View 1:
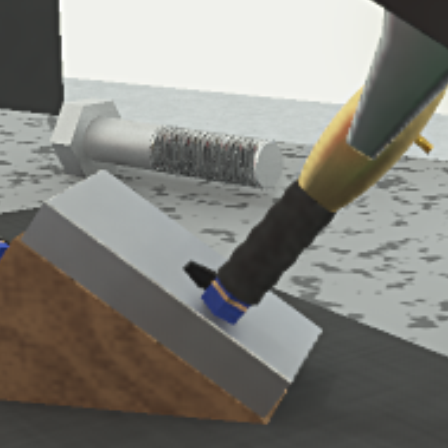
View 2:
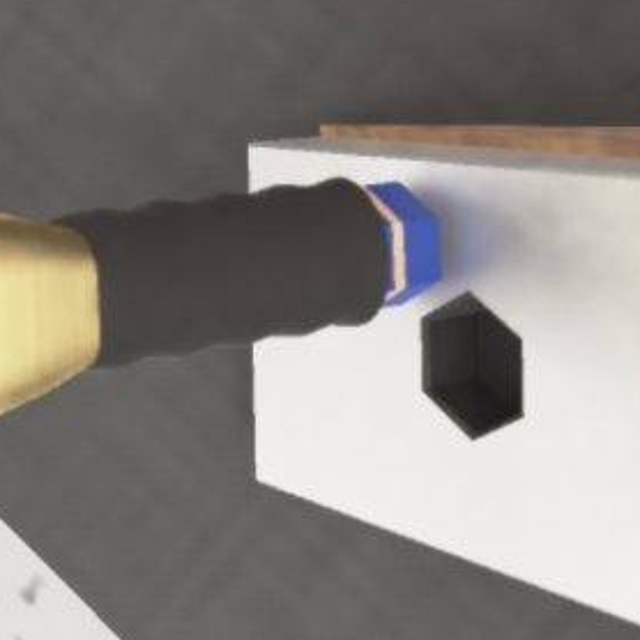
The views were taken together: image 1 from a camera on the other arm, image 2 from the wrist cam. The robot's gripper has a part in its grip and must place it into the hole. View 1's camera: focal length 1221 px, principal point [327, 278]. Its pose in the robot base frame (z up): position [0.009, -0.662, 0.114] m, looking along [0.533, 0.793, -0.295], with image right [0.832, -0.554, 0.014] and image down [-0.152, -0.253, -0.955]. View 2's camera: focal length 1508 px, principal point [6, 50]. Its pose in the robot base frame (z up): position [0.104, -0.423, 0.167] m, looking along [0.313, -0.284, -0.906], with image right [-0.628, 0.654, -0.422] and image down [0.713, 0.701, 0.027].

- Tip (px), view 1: [219, 307]
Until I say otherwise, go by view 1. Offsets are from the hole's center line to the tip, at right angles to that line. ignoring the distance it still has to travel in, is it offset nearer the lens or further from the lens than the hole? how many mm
nearer the lens, 10.8 mm
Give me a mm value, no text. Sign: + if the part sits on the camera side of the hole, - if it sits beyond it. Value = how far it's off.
10.8
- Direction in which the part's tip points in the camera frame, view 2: [0.90, -0.06, 0.44]
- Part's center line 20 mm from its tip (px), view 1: [273, 246]
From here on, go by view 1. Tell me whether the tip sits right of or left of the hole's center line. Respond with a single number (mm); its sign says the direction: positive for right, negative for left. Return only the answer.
6.6
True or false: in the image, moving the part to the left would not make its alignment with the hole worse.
True
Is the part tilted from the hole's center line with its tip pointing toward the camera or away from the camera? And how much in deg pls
Toward, 2 degrees
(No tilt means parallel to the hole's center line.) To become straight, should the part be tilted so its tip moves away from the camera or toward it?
It should be tilted so its tip moves away from the camera.
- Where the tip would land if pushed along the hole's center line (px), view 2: [409, 241]
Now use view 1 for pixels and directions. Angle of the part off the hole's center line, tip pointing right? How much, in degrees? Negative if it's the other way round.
-5
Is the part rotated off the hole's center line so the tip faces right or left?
Left
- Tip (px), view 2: [404, 242]
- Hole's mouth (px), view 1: [206, 278]
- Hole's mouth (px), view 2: [470, 365]
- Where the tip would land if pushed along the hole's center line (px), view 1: [218, 309]
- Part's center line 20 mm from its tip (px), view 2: [227, 269]
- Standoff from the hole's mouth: 0.6 mm
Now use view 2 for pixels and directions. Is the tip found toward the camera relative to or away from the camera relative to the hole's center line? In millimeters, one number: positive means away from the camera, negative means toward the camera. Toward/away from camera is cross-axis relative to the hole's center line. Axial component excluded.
4.1
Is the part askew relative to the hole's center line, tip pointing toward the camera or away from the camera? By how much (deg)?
Toward, 5 degrees
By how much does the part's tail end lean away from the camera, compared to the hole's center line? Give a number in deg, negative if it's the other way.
5
